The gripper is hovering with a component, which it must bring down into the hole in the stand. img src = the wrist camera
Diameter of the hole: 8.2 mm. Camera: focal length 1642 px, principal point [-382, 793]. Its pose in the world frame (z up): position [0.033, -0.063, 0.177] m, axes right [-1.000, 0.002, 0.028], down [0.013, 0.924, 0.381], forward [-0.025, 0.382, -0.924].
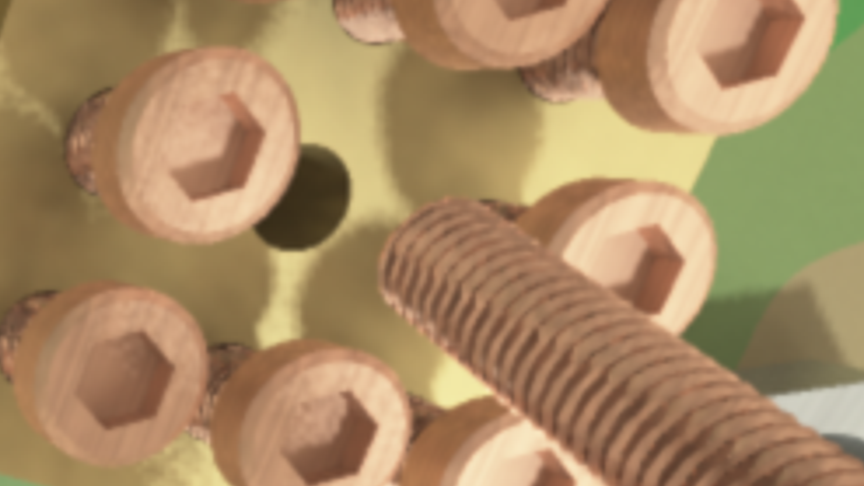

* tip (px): [434, 255]
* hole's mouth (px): [300, 198]
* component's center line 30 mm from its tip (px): [716, 472]
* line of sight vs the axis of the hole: 23°
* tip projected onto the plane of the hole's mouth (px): [270, 228]
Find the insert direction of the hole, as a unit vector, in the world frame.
[0.00, 0.00, -1.00]
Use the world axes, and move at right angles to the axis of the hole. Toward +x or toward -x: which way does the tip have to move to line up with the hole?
-x
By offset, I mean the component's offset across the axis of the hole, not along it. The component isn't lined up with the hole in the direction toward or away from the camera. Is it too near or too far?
Too near
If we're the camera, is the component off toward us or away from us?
toward us
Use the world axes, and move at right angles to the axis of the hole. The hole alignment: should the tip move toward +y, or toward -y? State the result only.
-y
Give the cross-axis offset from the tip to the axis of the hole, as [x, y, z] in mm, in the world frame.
[-2.1, -2.3, 0.0]
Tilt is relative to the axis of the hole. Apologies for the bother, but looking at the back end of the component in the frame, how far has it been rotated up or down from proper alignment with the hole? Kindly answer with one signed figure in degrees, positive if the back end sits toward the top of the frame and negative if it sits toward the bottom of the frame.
-16°
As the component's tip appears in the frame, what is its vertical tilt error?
Tip tilted up
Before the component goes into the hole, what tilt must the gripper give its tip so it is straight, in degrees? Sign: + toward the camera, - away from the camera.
-6°
